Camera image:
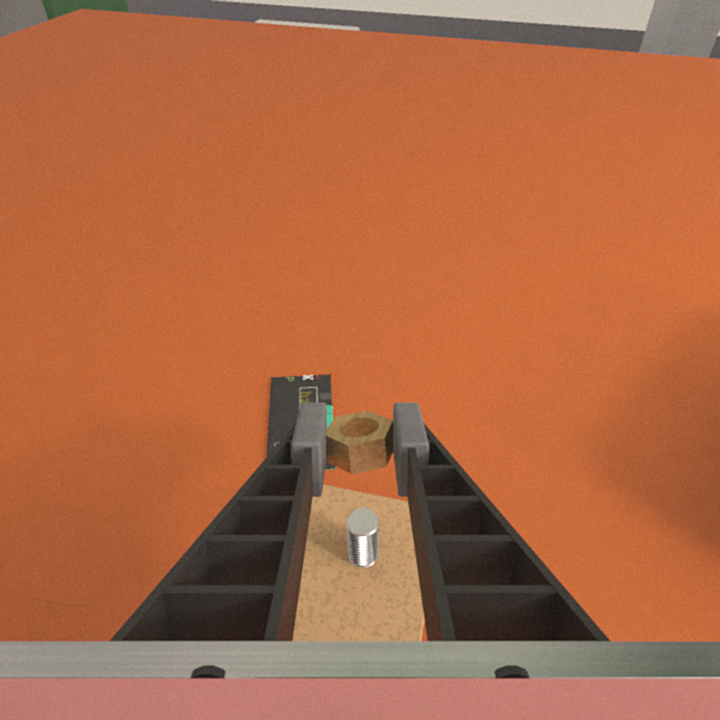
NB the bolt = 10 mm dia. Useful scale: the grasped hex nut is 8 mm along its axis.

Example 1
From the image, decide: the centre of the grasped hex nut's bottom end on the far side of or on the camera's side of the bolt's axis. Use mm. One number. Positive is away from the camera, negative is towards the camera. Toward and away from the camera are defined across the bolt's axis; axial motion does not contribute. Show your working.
Bottom at (361, 455), bolt at (363, 520)
Gap along the axis ≈ 30.9 mm
Pushed straight on, it lands at (361, 519)
Its miss has a component of 1.7 px away from the camera
Scale that way ≈ 2.97 px/mm
Offset = 1.7 / 2.97 = 0.6 mm
Answer: 0.6

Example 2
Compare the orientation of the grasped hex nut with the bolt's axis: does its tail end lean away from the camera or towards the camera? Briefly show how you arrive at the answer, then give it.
Bottom at (361, 455)
10 mm back along its center line: (357, 421)
If it were straight, that would be at (361, 431)
The difference has a component of 10.9 px away from the camera
At about 3.03 px/mm, that's 10.9 / 3.03 = 3.6 mm
Its tail end leans asin(3.6 / 10) = 21° that way, so its bottom points towards the camera
Answer: Away

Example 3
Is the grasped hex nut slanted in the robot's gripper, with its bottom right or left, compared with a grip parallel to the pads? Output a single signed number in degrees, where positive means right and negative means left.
5
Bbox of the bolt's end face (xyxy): [347, 506, 378, 535]
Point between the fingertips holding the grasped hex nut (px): (360, 426)
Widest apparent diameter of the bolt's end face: 32 px
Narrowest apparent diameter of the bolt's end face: 28 px
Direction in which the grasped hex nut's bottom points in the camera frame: [0.09, 0.92, 0.37]
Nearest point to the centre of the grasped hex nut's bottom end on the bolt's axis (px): (363, 457)
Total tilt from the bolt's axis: 22°
